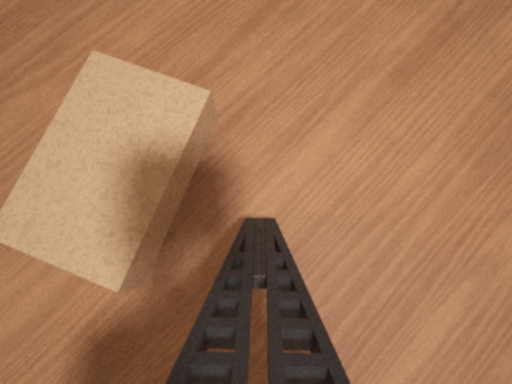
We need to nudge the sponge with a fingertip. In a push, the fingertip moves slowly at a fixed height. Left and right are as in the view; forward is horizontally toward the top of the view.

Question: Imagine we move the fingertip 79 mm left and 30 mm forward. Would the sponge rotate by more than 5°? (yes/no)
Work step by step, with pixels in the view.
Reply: The push goes from [260, 222] to [94, 159].
In the view, it goes mostly left.
The center of mass is at [118, 168].
The push's line passes through the center of mass.
Pushing left, through the center of mass, slides it with almost no turn.
Answer: no

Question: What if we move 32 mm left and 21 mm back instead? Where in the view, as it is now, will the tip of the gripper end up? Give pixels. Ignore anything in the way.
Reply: [187, 270]
